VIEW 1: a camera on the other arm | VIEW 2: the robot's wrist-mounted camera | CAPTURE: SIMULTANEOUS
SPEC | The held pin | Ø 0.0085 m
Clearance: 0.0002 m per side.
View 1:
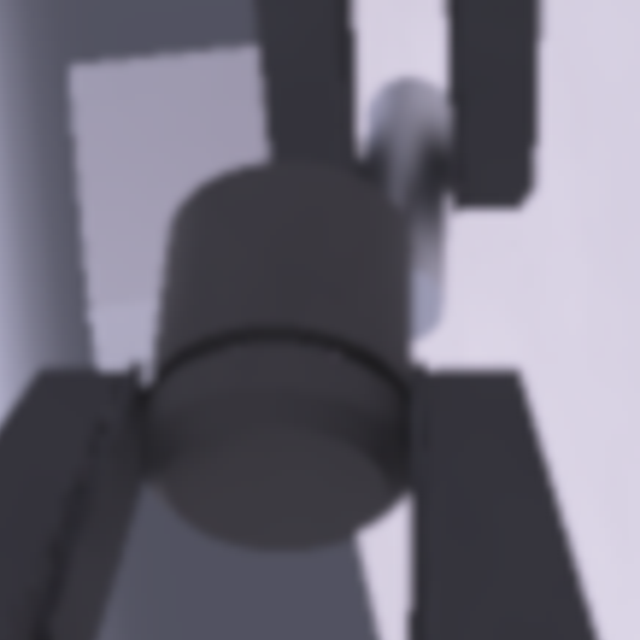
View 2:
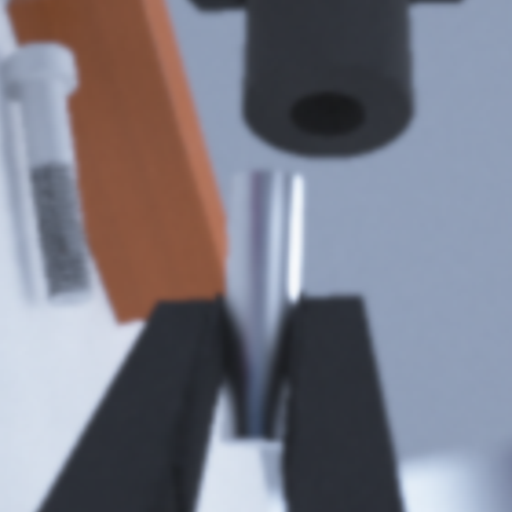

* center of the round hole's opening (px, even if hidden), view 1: (291, 244)
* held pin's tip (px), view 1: (394, 305)
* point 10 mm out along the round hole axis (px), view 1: (297, 156)
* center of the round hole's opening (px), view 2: (327, 114)
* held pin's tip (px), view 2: (266, 181)
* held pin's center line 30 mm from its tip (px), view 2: (257, 429)
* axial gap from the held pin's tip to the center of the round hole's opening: 2 mm
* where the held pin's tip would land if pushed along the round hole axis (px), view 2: (267, 165)
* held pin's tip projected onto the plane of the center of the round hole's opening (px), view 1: (394, 326)
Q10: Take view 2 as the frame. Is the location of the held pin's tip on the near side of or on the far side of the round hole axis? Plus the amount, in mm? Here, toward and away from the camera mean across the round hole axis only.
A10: far side, 11 mm
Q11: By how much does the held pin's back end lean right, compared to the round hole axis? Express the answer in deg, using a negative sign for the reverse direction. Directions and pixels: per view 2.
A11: -1
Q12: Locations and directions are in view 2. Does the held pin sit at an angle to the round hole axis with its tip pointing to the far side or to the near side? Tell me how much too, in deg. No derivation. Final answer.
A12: near side, 13°
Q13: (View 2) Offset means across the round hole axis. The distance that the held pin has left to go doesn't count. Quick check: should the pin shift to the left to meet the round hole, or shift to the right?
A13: It should shift to the right.
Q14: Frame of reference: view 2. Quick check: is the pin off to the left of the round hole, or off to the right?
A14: It's off to the left.
